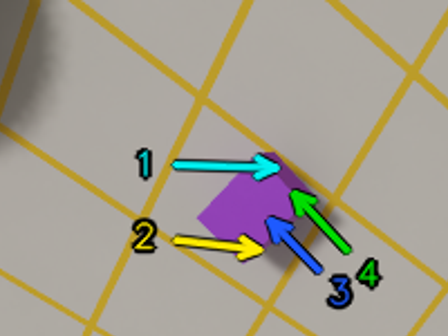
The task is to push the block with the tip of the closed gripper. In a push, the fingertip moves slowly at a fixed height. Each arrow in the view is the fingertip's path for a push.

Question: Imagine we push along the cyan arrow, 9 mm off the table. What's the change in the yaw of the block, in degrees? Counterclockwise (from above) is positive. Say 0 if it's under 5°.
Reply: -30
